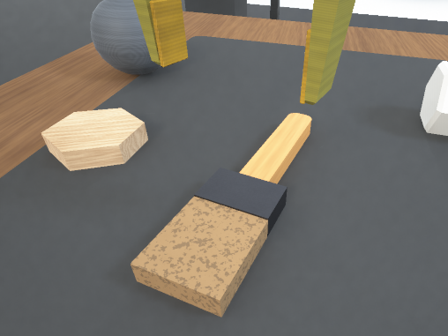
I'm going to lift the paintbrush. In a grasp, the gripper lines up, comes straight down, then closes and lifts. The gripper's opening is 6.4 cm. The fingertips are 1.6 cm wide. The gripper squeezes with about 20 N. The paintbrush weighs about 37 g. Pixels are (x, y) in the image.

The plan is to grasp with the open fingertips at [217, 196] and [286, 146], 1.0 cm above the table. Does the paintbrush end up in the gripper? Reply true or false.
false
